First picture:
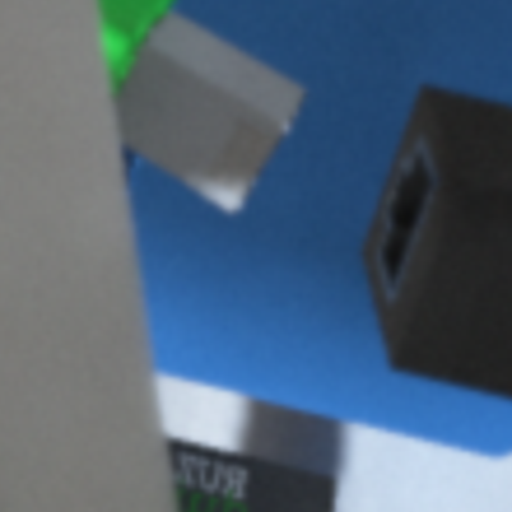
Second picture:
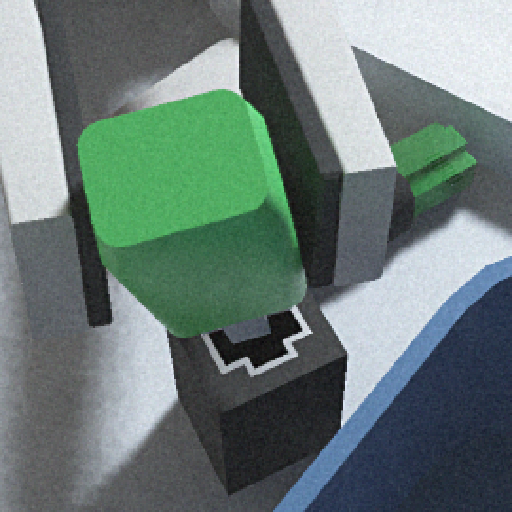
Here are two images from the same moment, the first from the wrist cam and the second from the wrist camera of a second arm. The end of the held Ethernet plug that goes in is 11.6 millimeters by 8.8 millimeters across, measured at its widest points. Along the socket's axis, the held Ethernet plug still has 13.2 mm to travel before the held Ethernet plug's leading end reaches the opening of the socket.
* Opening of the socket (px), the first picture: [406, 219]
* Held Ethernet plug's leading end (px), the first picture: [271, 152]
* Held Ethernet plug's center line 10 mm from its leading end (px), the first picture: [178, 96]
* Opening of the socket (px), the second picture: [253, 328]
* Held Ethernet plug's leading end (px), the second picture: [241, 297]
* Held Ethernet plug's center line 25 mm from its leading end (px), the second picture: [215, 247]
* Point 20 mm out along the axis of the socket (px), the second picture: [249, 247]
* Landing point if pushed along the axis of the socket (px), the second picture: [245, 347]
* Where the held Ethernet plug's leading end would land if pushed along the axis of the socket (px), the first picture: [410, 186]
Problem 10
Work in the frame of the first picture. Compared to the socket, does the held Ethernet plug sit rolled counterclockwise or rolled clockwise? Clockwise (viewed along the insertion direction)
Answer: Clockwise
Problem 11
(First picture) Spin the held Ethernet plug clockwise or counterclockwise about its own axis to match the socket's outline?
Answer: Counterclockwise
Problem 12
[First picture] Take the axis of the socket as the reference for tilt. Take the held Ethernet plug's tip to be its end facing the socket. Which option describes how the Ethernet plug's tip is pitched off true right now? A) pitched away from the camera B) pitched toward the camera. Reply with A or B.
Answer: B
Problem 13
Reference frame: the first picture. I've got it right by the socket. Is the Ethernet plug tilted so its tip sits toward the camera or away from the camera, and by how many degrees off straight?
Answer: Tip toward the camera, 8°
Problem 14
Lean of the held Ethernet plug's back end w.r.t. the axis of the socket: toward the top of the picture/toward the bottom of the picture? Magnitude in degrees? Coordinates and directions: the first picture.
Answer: 18 deg up
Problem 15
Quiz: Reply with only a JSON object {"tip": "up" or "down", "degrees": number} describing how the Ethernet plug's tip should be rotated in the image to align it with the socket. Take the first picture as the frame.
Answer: {"tip": "up", "degrees": 18}
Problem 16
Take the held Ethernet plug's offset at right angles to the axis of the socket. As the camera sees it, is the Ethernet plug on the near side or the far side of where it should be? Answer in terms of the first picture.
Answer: the far side
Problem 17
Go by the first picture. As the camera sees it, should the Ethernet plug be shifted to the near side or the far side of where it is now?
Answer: the near side
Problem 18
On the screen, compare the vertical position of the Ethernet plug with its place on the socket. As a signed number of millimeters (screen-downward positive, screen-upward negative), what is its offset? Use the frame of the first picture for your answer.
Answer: -3 mm
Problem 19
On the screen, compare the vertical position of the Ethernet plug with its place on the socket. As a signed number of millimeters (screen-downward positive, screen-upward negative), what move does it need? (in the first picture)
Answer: +3 mm
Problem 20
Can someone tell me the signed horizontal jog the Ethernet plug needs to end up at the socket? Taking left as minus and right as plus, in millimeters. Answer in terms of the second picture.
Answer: +1 mm
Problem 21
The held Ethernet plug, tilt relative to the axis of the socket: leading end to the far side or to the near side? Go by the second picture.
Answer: Far side
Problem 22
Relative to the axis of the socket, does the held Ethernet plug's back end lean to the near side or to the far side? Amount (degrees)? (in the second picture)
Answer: 19 deg to the near side
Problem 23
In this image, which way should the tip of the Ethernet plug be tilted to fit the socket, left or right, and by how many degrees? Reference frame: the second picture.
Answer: Left, 5 degrees
